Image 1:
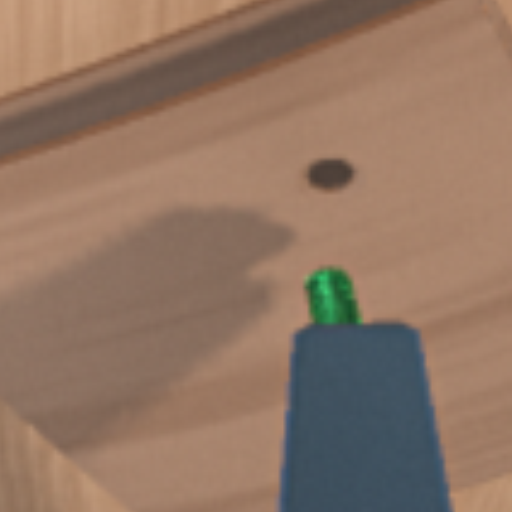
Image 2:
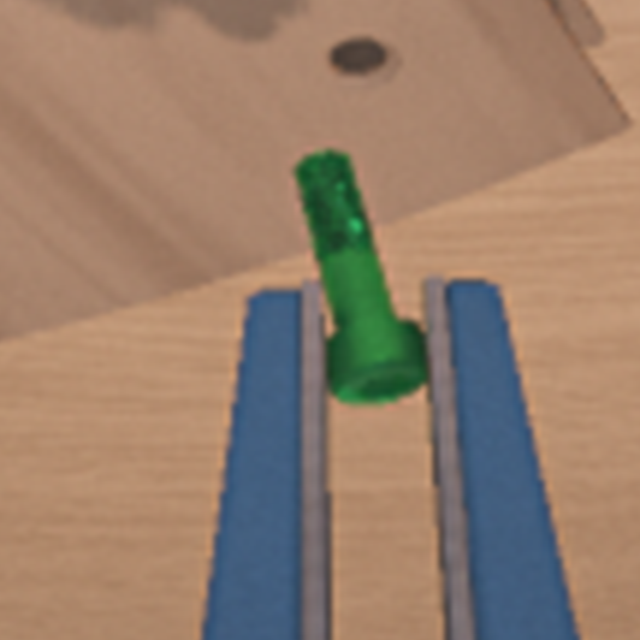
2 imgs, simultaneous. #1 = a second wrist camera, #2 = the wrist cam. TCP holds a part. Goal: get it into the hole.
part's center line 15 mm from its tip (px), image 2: (364, 318)
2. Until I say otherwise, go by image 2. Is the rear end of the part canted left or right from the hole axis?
right
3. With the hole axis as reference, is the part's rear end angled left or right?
right
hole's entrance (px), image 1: (331, 181)
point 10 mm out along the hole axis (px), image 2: (367, 151)
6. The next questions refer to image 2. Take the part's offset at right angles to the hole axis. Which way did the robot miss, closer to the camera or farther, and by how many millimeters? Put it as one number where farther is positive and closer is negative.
-0.9 mm
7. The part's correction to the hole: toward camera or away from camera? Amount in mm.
Away from camera, 0.9 mm.
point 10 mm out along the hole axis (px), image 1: (336, 246)
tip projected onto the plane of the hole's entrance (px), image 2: (314, 61)
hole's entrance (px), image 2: (358, 65)
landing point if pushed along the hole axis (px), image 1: (323, 205)
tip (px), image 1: (328, 283)
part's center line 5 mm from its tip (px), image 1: (334, 314)
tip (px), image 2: (322, 164)
